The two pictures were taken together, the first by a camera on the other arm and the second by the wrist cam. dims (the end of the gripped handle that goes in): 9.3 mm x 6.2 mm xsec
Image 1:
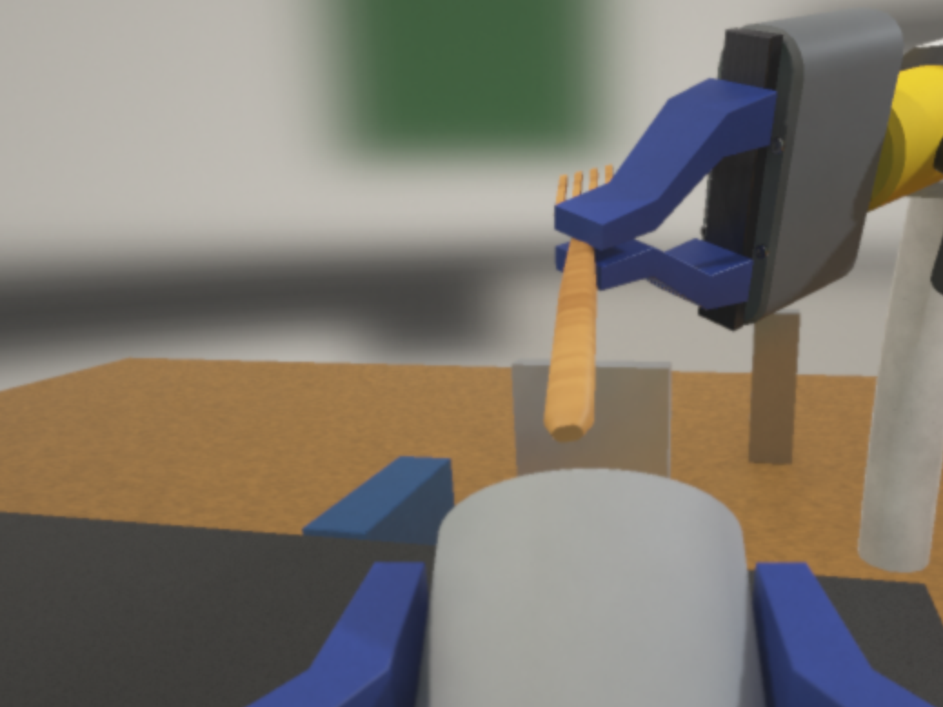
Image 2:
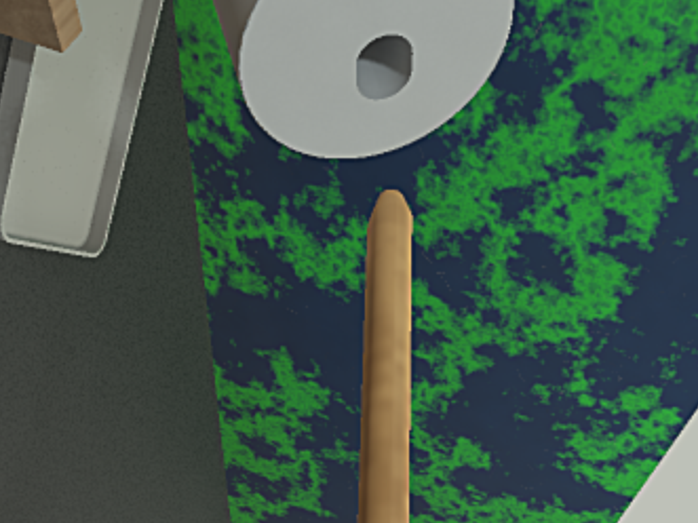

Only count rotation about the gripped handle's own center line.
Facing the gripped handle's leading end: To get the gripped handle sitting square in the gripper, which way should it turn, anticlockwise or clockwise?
clockwise
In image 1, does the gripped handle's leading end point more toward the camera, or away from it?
toward
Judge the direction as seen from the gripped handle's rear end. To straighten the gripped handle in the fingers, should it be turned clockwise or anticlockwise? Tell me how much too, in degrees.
anticlockwise, 13°
